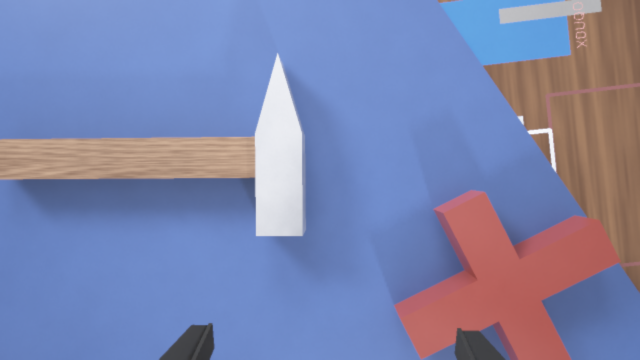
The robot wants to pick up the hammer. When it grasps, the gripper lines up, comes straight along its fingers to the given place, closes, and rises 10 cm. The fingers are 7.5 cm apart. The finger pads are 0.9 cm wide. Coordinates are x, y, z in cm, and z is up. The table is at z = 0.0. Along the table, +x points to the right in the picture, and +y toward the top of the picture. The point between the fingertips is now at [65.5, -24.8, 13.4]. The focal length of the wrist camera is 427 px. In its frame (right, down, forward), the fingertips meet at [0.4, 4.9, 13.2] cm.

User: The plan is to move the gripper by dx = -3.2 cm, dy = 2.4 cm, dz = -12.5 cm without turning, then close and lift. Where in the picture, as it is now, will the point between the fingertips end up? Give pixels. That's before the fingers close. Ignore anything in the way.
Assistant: [280, 217]

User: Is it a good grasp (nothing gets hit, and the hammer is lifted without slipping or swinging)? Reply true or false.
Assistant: true
